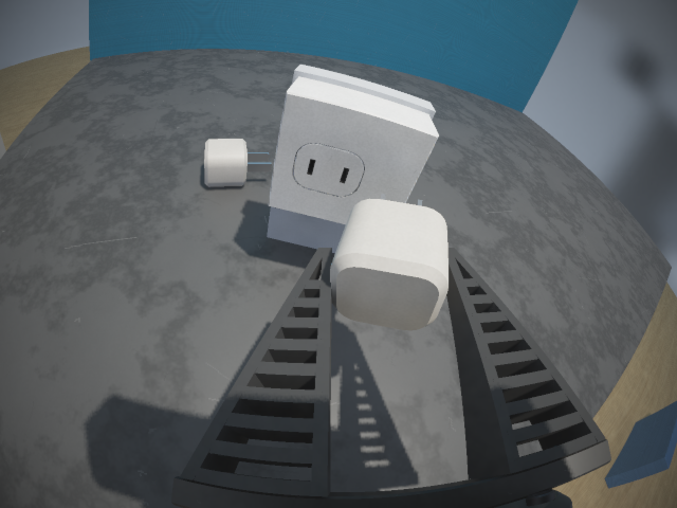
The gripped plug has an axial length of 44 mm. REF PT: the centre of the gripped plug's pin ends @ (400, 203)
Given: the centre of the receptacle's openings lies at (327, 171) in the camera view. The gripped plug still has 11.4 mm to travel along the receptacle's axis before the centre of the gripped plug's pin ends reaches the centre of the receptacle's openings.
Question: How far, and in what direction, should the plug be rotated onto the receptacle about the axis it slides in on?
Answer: 15 degrees clockwise
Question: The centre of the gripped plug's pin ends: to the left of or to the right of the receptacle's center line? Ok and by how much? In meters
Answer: right, 0.0266 m
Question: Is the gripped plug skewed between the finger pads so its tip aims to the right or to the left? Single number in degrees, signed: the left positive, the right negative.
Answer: -14
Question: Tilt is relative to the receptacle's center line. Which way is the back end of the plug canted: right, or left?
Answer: It's canted left.
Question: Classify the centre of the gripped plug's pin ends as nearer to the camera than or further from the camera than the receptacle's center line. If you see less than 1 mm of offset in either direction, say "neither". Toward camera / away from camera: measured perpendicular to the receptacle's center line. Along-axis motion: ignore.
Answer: further
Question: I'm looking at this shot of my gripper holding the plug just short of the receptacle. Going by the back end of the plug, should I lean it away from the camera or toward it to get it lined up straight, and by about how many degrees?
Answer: Away from the camera, 3°
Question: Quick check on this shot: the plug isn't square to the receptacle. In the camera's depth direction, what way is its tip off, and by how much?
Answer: Away from the camera, 3°
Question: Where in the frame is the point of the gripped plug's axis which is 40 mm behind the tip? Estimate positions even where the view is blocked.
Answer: (386, 291)
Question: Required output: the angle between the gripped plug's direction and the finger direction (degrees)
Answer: 14°
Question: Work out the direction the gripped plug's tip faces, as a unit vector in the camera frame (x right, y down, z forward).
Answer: [0.24, -0.67, 0.70]
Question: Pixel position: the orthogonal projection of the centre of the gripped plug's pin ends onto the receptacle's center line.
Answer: (324, 188)
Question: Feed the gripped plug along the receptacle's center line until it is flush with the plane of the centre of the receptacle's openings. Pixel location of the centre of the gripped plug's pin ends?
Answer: (398, 185)
